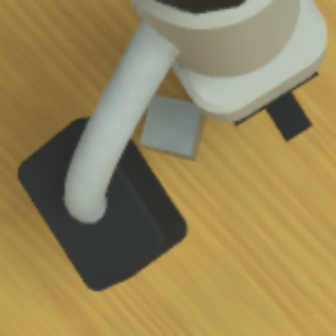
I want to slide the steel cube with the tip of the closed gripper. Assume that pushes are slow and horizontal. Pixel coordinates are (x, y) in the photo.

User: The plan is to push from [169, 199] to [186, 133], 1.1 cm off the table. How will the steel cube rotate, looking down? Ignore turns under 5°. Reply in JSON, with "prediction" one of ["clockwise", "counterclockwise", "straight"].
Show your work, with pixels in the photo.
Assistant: In the photo, it goes mostly up.
The center of mass is at [174, 128].
The push's line passes right of the center of mass.
Pushing up, right of the center of mass, turns it counterclockwise.
Answer: {"prediction": "counterclockwise"}
